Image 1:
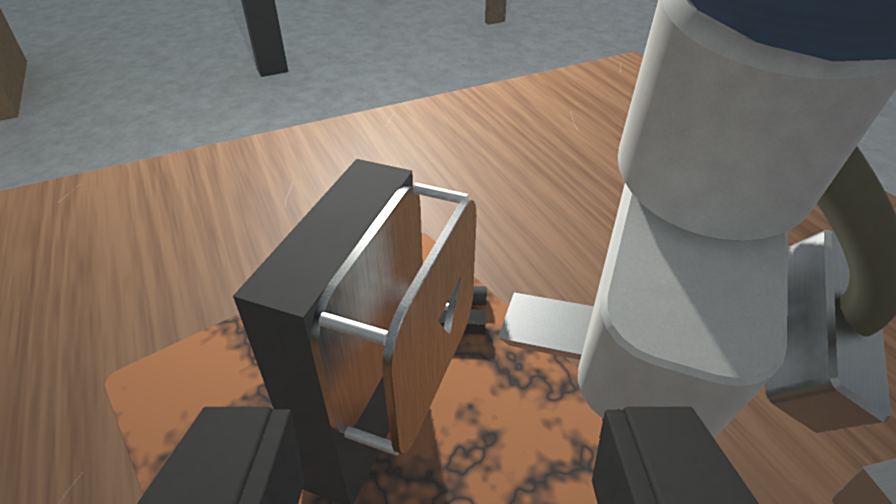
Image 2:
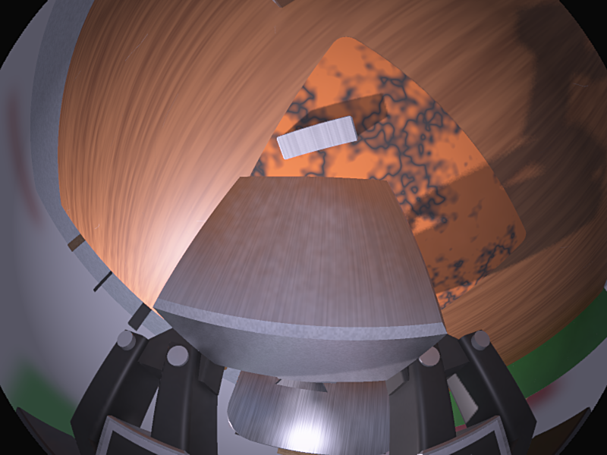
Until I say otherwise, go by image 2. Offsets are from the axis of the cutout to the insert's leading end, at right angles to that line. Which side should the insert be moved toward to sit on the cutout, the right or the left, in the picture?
left
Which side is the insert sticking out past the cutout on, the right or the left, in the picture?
right
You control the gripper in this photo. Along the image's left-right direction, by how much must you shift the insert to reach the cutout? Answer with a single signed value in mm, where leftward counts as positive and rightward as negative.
+2 mm
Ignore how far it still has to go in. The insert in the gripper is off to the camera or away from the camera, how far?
To the camera, 5 mm.
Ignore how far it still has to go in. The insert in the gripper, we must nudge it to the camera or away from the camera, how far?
Away from the camera, 5 mm.
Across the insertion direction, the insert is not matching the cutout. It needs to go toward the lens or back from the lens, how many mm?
Back from the lens, 5 mm.
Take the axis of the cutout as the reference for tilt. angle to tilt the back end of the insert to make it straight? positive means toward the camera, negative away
-7°
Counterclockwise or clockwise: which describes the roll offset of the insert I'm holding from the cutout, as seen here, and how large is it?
Counterclockwise, 4°.
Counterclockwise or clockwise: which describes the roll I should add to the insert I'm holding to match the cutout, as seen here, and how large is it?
Clockwise, 4°.
